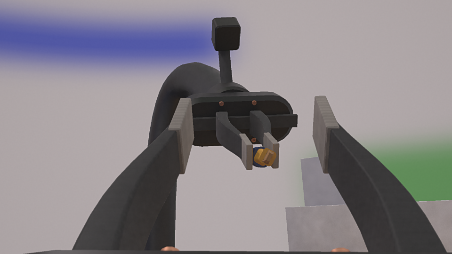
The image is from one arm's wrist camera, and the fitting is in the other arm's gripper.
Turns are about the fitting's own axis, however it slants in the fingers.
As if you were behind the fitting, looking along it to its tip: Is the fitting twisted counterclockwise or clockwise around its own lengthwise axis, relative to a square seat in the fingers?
counterclockwise

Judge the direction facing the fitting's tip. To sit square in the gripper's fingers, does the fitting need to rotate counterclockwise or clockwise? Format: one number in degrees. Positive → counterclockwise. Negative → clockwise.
31

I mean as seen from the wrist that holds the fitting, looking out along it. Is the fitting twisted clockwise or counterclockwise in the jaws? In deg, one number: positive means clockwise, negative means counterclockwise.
-31

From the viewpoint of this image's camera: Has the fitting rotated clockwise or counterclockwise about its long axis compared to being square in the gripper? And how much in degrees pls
31 degrees clockwise
